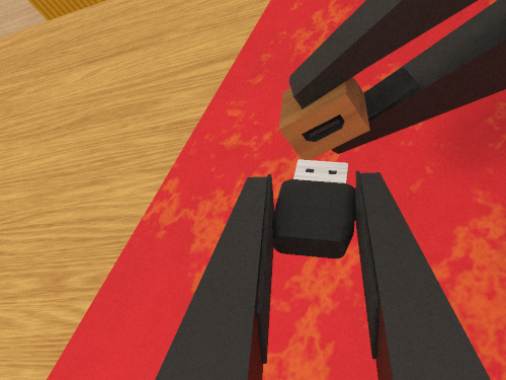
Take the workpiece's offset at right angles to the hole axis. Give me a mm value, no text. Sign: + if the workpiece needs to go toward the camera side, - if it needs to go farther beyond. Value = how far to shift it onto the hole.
-4

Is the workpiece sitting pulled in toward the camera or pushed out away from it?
Pulled in toward the camera, 4 mm.

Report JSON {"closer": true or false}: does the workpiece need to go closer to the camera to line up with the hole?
{"closer": false}

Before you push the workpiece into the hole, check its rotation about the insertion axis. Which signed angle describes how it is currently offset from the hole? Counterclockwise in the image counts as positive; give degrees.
-29.8°

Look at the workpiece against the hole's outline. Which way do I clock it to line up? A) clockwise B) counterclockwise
B

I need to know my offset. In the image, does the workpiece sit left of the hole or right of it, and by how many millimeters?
Left of it, 1 mm

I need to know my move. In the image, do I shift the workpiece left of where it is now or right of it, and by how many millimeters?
Right of it, 1 mm

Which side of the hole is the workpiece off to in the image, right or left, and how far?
Left, 1 mm

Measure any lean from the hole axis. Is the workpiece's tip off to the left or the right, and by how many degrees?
The right, 8.0°

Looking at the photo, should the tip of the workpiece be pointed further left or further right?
It should be pointed further left.

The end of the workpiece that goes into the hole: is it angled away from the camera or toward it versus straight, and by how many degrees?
Toward the camera, 4.7°

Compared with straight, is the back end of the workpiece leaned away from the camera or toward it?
Away from the camera
